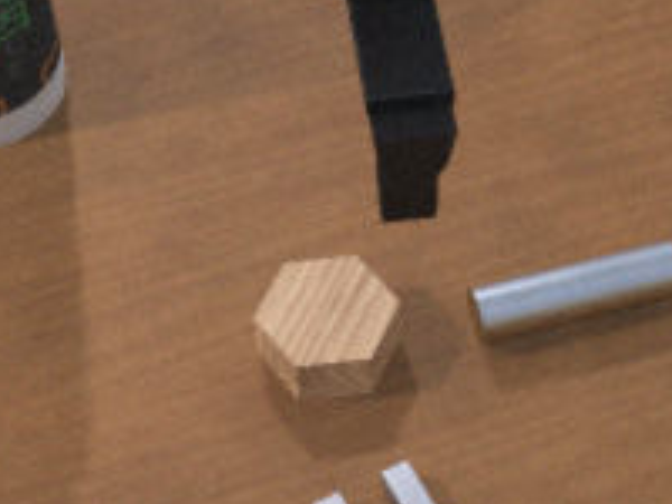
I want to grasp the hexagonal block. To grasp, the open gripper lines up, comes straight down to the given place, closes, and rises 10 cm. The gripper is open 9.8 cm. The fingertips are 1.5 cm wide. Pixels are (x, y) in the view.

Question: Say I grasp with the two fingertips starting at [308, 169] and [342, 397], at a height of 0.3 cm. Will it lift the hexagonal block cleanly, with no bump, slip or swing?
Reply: Yes.
